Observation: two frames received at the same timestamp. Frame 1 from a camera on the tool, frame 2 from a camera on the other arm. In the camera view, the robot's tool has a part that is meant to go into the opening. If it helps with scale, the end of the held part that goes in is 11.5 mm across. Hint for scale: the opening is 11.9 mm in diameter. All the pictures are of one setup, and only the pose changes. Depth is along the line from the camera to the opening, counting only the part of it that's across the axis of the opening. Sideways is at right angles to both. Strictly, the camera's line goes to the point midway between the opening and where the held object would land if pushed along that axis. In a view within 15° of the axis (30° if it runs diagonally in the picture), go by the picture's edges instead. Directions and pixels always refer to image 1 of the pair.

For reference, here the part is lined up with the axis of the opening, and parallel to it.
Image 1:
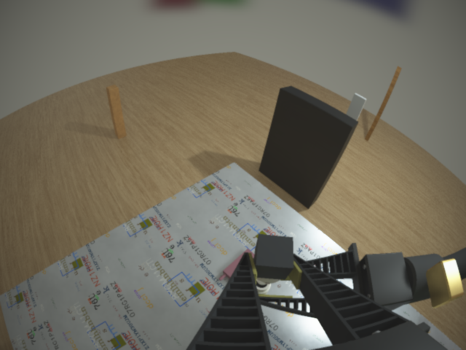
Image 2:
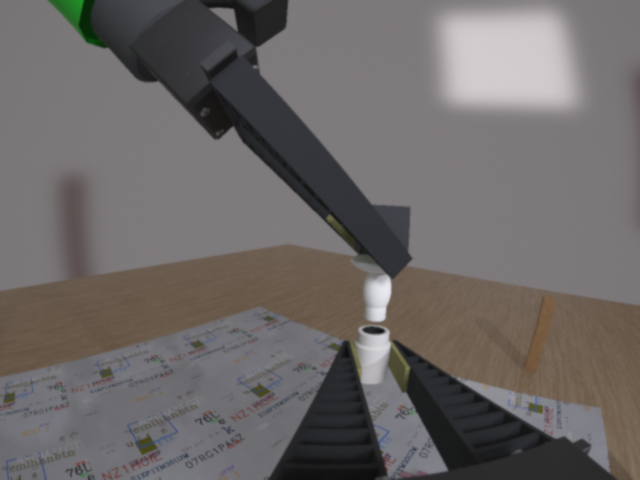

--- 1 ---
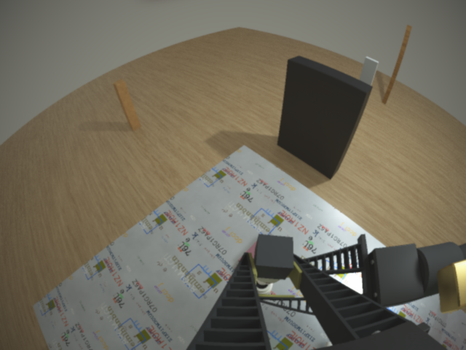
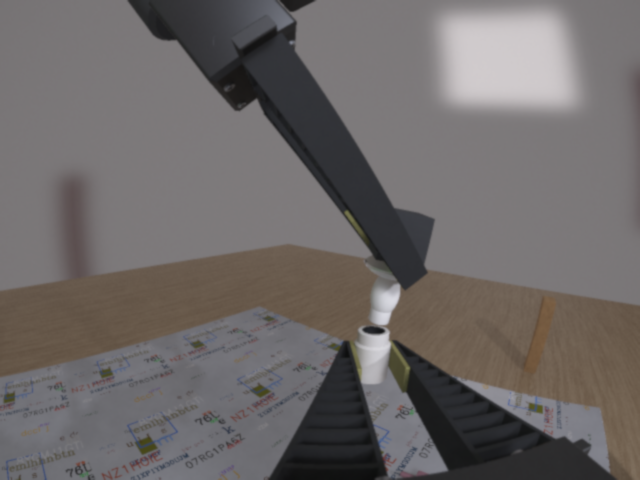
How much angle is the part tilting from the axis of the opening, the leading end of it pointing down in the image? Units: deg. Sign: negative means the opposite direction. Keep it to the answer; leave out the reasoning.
+6.6

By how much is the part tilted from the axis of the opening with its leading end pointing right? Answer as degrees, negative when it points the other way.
-8.8

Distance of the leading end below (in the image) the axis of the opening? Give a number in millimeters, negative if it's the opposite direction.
-1.9

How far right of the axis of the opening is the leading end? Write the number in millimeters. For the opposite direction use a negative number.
+0.7
